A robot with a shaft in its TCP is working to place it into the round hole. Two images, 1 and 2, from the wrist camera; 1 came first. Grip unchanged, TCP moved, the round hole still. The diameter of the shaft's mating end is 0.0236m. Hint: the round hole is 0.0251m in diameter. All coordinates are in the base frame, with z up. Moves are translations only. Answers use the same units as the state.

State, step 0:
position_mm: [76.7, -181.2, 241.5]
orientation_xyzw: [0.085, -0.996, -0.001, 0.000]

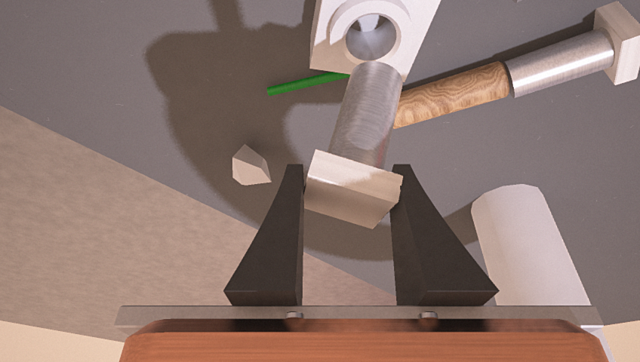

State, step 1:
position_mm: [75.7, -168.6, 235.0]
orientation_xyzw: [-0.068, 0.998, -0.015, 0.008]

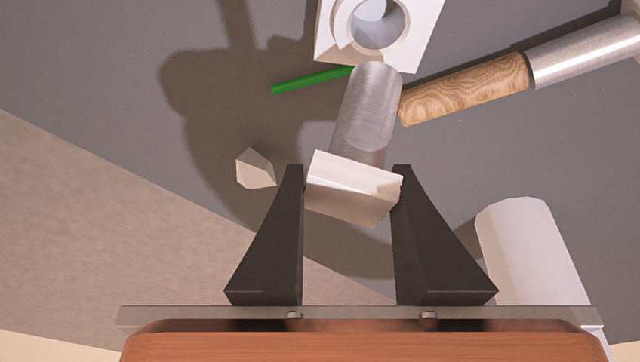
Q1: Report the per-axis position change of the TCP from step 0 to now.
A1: [-1.0, 12.6, -6.5]
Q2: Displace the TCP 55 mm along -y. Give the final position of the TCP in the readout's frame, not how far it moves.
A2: [75.7, -223.6, 235.0]
